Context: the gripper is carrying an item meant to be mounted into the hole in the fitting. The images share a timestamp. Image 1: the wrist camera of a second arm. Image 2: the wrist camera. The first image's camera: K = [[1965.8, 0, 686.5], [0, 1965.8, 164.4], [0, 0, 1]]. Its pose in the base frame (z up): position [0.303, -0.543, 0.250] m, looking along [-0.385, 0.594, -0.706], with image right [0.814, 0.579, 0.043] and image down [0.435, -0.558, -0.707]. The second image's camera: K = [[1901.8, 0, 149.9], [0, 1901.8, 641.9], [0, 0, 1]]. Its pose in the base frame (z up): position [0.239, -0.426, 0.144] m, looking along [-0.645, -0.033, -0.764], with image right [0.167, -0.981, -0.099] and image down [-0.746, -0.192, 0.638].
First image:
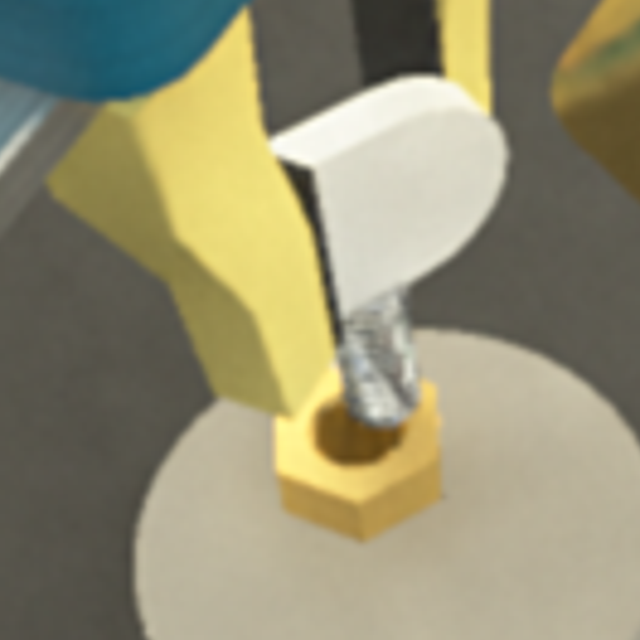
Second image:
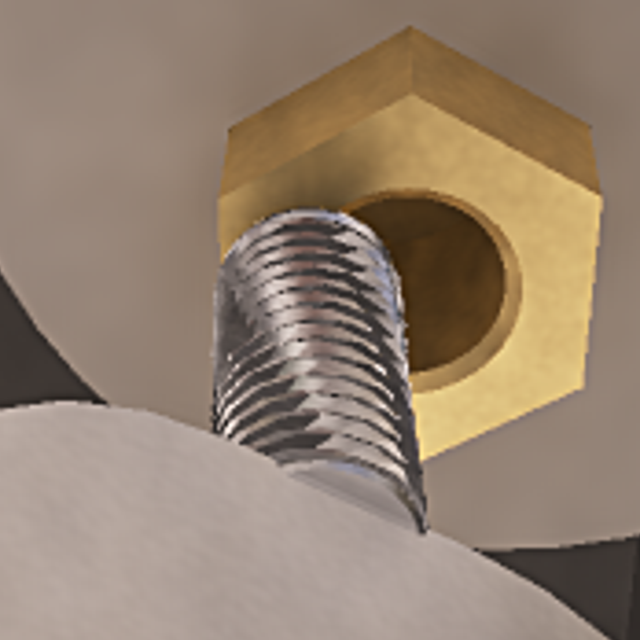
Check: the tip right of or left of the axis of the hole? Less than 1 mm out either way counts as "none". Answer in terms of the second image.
Left
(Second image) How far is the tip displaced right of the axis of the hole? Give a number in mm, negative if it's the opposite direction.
-5.2
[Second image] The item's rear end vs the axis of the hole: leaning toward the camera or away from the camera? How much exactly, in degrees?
0 deg
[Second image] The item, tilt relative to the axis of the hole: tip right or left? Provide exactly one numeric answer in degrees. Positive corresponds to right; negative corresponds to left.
-3
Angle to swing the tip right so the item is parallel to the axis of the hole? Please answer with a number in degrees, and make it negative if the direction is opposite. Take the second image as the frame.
3
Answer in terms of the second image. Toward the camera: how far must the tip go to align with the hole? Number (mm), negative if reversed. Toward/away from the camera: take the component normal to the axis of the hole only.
-0.6
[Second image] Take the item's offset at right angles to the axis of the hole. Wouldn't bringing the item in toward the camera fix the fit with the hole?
No
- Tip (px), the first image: (382, 396)
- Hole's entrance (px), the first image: (357, 427)
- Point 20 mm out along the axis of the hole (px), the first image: (344, 322)
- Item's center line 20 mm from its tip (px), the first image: (366, 298)
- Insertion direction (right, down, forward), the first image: [-0.04, 0.71, 0.71]
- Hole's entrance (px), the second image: (404, 295)
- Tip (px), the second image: (306, 287)
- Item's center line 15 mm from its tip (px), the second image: (313, 445)
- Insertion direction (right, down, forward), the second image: [0.10, -0.64, 0.76]
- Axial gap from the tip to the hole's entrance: 0.4 mm
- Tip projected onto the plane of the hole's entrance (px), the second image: (307, 283)
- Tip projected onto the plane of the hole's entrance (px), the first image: (383, 398)
